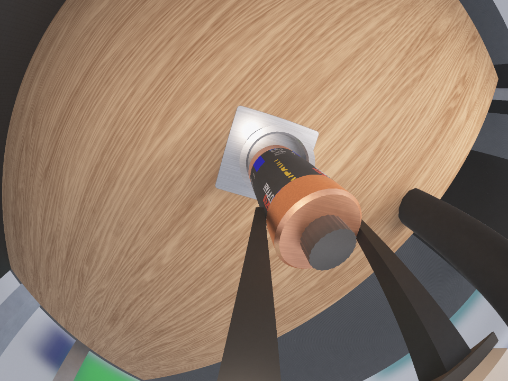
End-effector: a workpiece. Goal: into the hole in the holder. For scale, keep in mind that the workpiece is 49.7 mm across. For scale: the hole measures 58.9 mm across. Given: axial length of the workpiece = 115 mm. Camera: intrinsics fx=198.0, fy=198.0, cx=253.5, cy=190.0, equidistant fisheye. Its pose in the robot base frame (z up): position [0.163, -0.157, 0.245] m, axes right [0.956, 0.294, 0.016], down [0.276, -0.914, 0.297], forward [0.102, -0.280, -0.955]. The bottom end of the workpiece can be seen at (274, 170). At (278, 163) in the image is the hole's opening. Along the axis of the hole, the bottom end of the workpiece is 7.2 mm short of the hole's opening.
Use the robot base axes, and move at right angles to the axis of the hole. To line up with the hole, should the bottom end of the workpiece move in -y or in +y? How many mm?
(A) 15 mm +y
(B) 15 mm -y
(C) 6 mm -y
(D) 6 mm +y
D
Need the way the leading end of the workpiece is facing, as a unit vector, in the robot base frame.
[-0.16, 0.07, -0.98]
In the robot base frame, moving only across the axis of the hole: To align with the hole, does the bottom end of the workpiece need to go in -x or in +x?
+x
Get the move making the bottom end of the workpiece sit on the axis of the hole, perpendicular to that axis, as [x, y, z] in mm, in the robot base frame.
[2.9, 6.2, 0.0]
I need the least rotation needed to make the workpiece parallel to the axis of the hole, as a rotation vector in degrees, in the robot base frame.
[-4, -9, 0]
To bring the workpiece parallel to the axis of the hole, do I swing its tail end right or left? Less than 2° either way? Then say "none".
left
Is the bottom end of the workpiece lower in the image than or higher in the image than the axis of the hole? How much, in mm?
lower, 5 mm
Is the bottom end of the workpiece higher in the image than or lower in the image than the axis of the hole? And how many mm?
lower, 5 mm
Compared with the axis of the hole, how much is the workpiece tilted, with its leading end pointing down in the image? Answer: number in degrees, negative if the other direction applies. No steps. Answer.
-7
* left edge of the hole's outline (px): (248, 163)
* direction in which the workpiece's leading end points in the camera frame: [-0.15, -0.40, 0.90]
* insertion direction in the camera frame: [-0.02, -0.30, 0.95]
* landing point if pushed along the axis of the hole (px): (273, 168)
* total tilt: 10°
